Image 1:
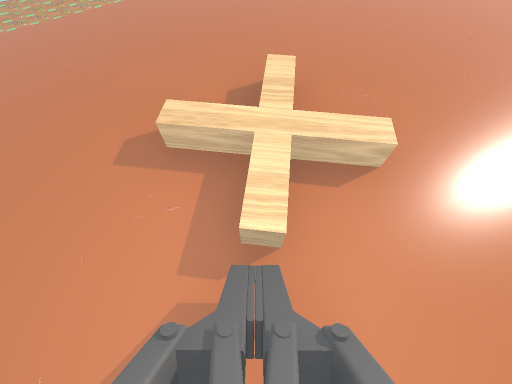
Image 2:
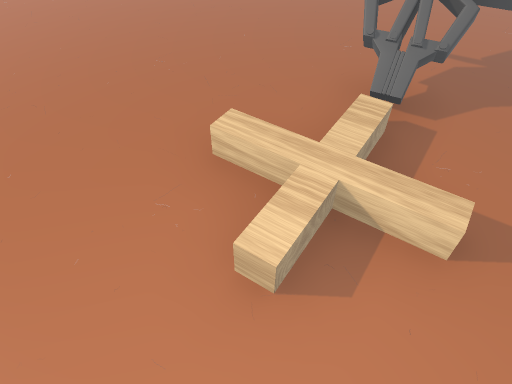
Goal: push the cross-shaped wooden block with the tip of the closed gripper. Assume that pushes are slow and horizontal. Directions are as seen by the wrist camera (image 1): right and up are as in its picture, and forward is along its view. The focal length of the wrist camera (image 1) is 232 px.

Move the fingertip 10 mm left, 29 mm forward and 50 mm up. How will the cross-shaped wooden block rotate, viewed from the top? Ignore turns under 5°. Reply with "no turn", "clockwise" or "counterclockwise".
clockwise
